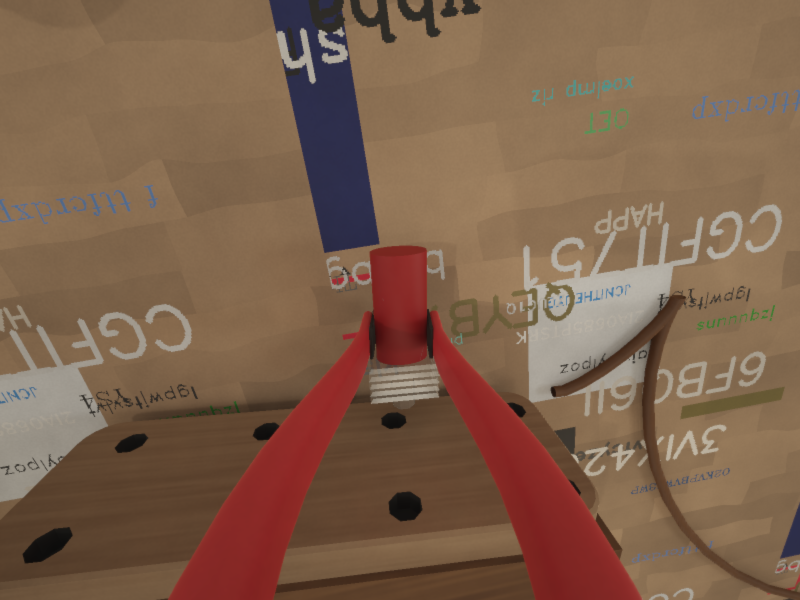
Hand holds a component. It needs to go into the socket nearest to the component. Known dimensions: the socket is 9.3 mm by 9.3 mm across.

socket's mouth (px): (393, 420)
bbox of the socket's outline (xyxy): [381, 412, 406, 428]
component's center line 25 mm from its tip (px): (401, 345)
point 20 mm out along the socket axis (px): (392, 374)
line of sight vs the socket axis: 51°
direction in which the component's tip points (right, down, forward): [0.03, 0.91, 0.41]
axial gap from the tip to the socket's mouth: 7.0 mm
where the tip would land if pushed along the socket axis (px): (403, 417)
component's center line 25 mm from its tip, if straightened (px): (402, 342)
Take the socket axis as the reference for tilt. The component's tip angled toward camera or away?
away
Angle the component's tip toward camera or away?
toward
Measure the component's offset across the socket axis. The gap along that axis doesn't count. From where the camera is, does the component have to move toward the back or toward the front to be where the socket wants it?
front
